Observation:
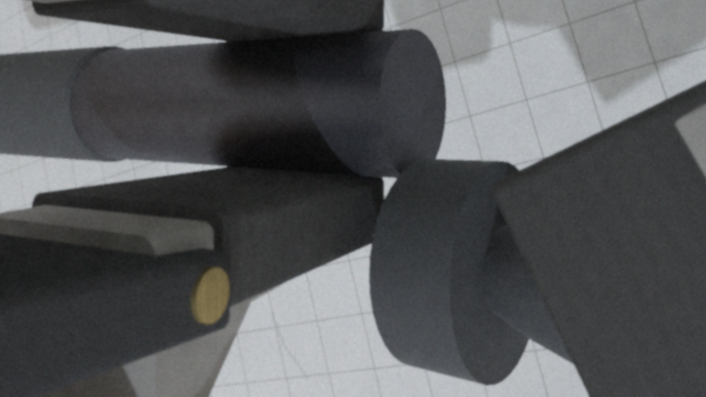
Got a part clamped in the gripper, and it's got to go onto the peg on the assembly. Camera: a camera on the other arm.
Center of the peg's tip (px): [415, 104]
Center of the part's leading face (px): [424, 259]
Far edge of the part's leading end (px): [470, 255]
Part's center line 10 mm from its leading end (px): [499, 270]
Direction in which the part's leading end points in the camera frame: [-0.78, 0.03, 0.63]
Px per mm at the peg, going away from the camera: 3.6
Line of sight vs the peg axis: 64 deg
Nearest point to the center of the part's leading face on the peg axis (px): [424, 104]
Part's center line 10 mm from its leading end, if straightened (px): [502, 270]
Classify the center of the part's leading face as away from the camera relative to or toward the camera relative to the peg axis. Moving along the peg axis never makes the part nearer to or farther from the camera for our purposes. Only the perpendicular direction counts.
Away
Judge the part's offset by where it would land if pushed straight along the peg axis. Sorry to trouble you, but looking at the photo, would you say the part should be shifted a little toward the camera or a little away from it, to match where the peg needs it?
toward
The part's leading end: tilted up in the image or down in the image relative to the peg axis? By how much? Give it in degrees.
Down, 1 deg
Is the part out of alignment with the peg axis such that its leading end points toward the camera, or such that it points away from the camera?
Away
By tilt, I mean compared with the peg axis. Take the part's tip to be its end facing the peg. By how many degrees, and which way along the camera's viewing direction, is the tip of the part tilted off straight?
5° away from the camera
